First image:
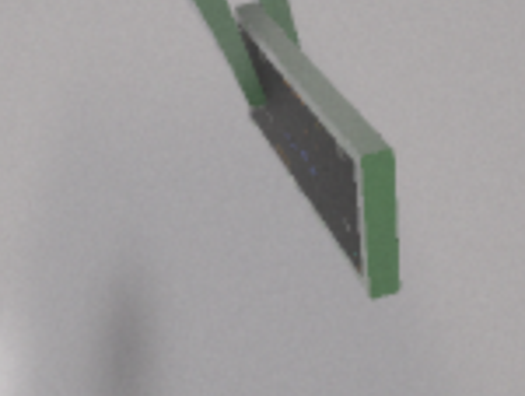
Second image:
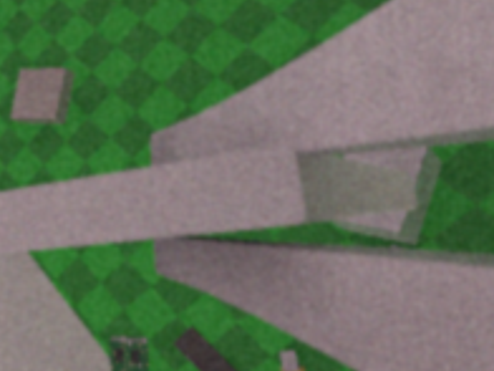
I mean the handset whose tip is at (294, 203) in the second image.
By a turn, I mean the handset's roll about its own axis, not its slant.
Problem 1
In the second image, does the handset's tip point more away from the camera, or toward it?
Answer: Away

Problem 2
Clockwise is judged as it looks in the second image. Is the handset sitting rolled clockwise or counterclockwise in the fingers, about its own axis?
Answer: Counterclockwise

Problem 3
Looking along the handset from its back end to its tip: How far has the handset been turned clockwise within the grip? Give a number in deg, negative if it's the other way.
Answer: -7
